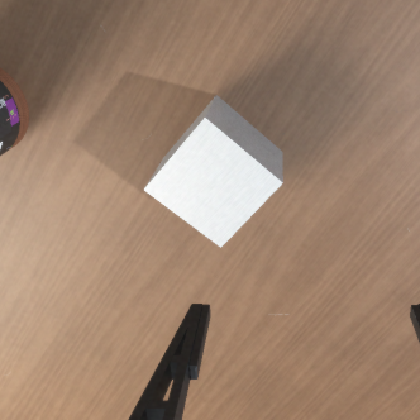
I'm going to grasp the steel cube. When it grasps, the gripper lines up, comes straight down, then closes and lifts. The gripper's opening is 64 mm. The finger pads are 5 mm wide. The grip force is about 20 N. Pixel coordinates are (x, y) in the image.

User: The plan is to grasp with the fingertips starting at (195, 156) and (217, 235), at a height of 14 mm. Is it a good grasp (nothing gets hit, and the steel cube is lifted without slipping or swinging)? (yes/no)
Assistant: no
